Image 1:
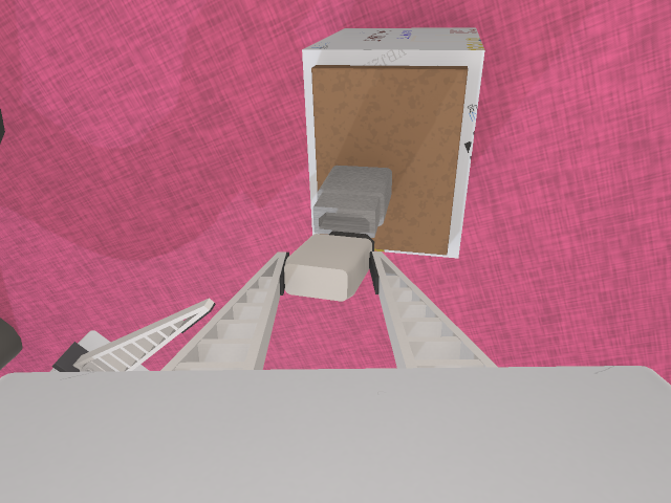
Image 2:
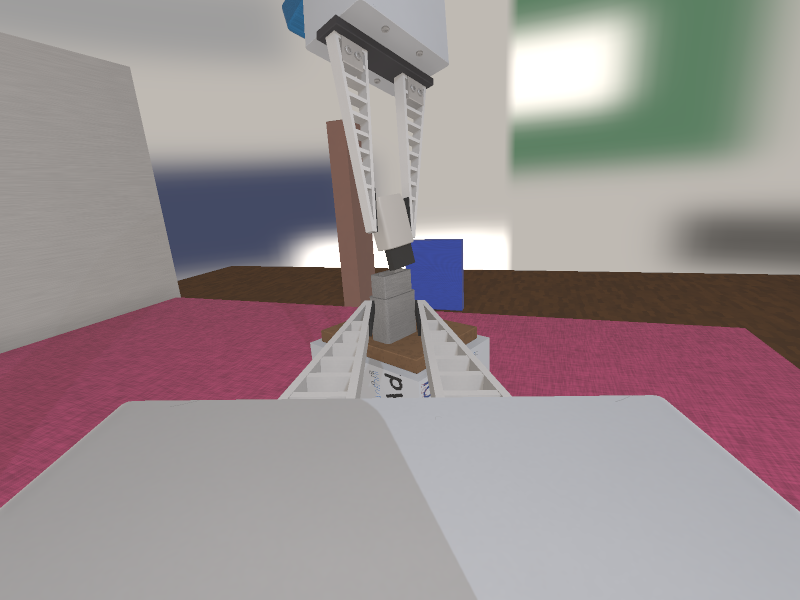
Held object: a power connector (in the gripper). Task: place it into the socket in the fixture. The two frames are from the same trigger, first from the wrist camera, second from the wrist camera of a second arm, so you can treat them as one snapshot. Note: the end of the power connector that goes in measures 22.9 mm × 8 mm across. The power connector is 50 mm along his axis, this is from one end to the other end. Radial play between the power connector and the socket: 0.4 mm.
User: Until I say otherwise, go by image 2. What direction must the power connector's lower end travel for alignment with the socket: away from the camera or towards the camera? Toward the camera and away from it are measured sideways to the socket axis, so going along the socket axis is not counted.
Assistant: Away
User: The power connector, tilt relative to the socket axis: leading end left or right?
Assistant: Right
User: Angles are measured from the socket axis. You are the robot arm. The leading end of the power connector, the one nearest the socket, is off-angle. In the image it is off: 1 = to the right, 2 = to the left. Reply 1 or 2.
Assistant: 1
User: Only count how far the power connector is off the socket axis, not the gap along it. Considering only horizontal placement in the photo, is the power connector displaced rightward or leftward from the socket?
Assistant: It's displaced rightward.
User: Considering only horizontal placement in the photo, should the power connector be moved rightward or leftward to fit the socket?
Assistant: It should be moved leftward.
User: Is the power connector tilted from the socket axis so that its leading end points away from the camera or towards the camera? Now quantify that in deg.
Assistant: Towards, 5 degrees
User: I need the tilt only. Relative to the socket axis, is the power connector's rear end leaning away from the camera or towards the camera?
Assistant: Away
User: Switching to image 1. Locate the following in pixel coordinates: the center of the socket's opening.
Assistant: [343, 222]
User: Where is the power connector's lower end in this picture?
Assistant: [349, 240]
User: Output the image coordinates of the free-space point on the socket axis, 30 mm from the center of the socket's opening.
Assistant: [329, 255]
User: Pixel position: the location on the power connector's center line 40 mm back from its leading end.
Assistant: [323, 272]
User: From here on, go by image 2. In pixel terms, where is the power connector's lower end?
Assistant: [401, 266]
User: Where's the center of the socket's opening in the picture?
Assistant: [391, 272]
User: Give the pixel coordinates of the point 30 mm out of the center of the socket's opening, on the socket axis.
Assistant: [388, 230]
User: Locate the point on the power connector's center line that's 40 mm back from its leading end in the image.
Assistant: [387, 210]
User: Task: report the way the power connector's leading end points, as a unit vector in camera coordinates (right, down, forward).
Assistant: [0.24, 0.95, 0.19]
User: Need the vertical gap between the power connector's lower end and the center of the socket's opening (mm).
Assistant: 3.9 mm
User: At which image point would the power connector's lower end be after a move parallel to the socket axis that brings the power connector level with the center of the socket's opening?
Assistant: [401, 272]
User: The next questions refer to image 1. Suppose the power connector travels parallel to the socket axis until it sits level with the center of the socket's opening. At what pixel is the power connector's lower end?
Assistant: [351, 236]
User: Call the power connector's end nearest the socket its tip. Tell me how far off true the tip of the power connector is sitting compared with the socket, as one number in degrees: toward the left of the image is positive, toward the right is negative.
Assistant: -7°
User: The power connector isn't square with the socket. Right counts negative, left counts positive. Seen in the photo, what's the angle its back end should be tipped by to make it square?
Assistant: -7°
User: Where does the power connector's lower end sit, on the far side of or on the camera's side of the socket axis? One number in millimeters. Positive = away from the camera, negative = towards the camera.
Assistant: 5.5
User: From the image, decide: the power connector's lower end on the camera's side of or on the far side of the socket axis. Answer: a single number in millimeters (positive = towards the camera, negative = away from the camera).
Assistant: -5.5
